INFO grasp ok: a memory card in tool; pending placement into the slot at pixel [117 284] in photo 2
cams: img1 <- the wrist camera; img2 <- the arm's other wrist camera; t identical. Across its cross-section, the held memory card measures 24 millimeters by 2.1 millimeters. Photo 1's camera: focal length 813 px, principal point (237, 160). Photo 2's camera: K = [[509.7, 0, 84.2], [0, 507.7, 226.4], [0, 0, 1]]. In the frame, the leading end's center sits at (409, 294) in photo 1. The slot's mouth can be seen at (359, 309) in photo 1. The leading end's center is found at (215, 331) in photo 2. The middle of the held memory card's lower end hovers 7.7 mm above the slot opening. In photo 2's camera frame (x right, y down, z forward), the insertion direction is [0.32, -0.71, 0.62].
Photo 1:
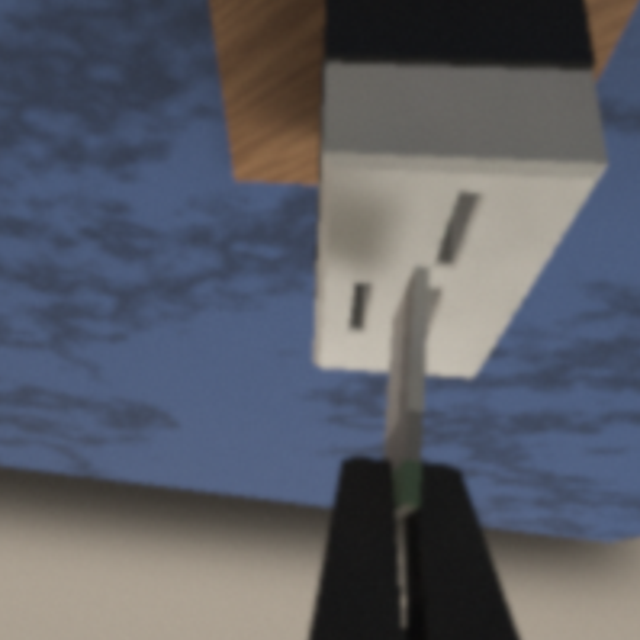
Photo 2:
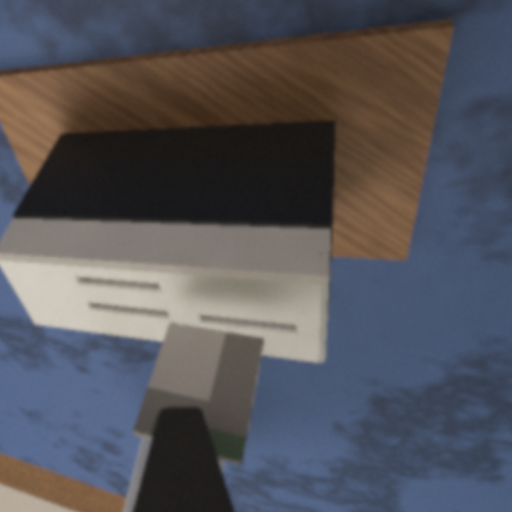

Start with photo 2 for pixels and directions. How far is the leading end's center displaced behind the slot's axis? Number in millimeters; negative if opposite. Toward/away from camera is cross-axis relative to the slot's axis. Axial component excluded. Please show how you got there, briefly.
Photo 2: leading end at (215, 331), slot at (117, 284)
Photo 1: leading end at (409, 294), slot at (359, 309)
Let g be the gap along the axis, d the offset away from photo 2's camera, and s the offset to the right in photo 2
s ≈ 28.5 mm
In photo 2 it looks 2.7 mm out along the axis: 0.83 g + 0.56 d - 0.07 s = 2.7
In photo 1 it looks 7.8 mm across the axis (right is positive): 0.93 d + 0.38 s = 7.8
Solving: g = 7.9 mm, d = -3.3 mm
Final answer: -3.3
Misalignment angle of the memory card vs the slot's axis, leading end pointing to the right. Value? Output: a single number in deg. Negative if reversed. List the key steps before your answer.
Leading end at (215, 331)
20 mm back along its center line: (197, 399)
If it were straight, that would be at (201, 403)
The difference has a component of 4.9 px to the left
At about 4.45 px/mm, that's 4.9 / 4.45 = 1.1 mm
Its rear end leans asin(1.1 / 20) = 3° that way, so its leading end points to the right
Final answer: 3
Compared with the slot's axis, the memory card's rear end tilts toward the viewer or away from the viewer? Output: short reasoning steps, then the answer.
Leading end at (215, 331)
20 mm back along its center line: (197, 399)
If it were straight, that would be at (201, 403)
The difference has a component of 2.0 px toward the viewer
At about 1.87 px/mm, that's 2.0 / 1.87 = 1.1 mm
Its rear end leans asin(1.1 / 20) = 3° that way, so its leading end points away from the viewer
Final answer: Toward
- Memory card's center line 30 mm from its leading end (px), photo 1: (398, 499)
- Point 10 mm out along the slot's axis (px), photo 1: (358, 361)
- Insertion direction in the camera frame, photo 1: [0.09, -0.86, 0.51]
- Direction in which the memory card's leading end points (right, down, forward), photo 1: [0.15, -0.87, 0.47]
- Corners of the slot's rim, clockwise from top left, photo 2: (76, 277), (158, 284), (160, 291), (79, 283)
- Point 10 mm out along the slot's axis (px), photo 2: (106, 312)
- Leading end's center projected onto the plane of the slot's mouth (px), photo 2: (220, 307)
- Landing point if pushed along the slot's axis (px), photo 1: (408, 249)
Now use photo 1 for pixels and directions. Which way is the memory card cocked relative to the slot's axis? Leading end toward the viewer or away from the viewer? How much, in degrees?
Toward, 2°
